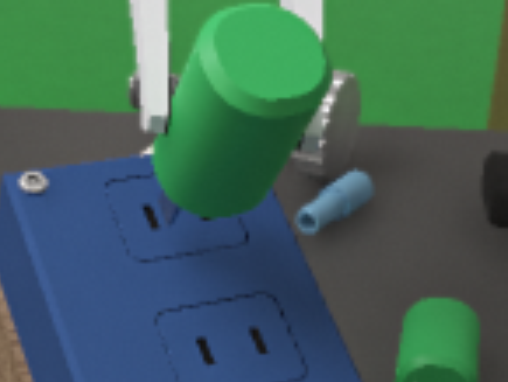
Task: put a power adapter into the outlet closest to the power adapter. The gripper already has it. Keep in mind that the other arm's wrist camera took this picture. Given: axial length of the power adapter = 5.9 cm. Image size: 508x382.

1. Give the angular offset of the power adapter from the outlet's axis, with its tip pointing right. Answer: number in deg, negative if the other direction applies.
-4
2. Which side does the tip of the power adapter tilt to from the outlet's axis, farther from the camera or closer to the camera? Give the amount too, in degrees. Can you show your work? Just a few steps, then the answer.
Tip at (190, 207)
50 mm back along its center line: (255, 80)
If it were straight, that would be at (245, 49)
The difference has a component of 23.5 px closer to the camera
At about 3.68 px/mm, that's 23.5 / 3.68 = 6.4 mm
Its rear end leans asin(6.4 / 50) = 7° that way, so its tip points farther from the camera
Answer: 7 deg farther
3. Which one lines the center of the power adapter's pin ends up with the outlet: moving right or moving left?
Left
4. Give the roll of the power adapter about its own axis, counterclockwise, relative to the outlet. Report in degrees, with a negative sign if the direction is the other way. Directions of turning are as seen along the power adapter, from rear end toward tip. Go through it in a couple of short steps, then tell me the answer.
Across its tip, its midline runs from (162, 214) to (219, 201)
Matched to the outlet, that would run from (161, 212) to (219, 203)
So it's rolled about 4° counterclockwise
Answer: 4
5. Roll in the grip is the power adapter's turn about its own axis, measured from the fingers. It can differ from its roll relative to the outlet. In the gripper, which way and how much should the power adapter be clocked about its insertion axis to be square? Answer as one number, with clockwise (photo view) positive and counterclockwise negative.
23°
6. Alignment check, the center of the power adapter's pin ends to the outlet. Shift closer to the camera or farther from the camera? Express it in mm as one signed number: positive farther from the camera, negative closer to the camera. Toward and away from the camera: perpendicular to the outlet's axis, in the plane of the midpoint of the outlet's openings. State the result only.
2.9
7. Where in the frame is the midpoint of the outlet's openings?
(176, 212)
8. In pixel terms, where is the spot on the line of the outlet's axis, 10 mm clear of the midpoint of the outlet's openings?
(185, 185)
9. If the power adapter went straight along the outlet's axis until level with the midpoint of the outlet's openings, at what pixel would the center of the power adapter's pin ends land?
(184, 226)
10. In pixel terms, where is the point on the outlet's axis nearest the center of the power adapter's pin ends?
(182, 194)
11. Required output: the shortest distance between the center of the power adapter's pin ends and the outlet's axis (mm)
4.0
